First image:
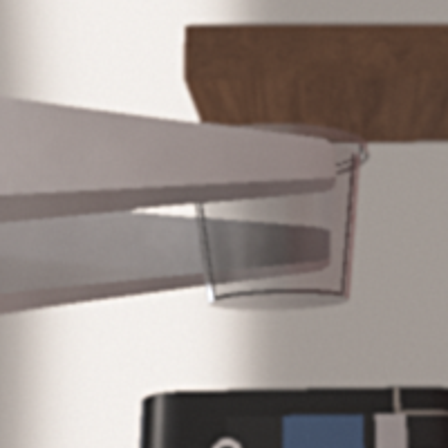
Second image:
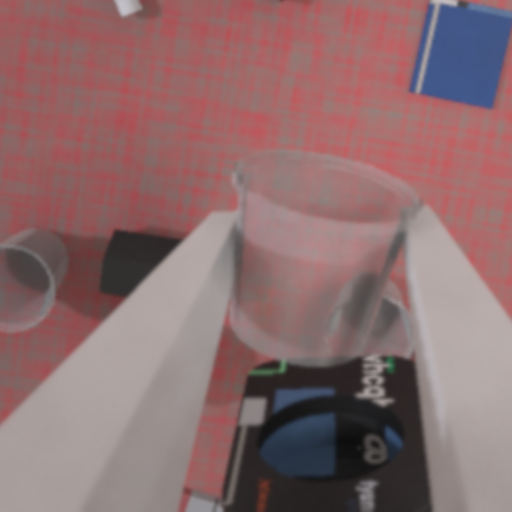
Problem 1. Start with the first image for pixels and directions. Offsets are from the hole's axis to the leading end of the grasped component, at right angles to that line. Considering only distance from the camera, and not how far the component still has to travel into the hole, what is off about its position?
It is too far from the camera
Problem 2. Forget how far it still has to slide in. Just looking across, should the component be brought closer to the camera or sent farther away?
closer
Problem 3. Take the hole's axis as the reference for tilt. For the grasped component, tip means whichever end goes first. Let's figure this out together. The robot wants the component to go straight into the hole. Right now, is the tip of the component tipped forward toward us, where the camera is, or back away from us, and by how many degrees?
Back away from us, 13 degrees.
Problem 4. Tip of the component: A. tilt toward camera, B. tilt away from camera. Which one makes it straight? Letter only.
A
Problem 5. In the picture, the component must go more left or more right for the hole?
More right
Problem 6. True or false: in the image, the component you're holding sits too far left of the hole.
True
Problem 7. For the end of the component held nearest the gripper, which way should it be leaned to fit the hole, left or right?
right
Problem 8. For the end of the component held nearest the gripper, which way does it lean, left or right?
left
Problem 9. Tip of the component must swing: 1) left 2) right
1
